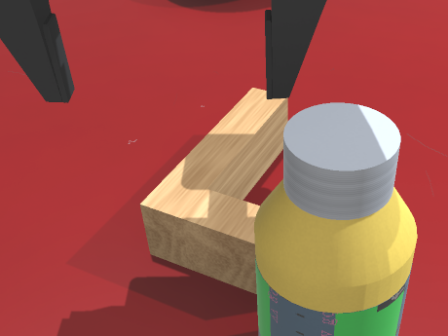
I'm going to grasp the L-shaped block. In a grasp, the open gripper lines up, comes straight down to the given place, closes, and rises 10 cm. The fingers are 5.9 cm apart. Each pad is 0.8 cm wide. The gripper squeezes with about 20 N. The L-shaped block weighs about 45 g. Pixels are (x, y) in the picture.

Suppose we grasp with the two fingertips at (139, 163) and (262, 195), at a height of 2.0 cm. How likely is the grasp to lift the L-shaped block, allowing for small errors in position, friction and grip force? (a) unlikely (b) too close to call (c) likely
c
